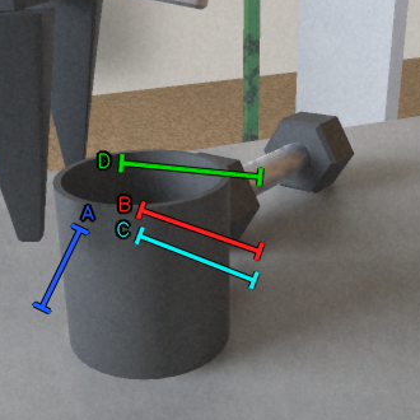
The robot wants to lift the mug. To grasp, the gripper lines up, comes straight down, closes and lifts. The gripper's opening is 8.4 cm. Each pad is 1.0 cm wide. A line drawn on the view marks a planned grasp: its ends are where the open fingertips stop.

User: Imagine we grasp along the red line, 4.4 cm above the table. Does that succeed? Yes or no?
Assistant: Yes
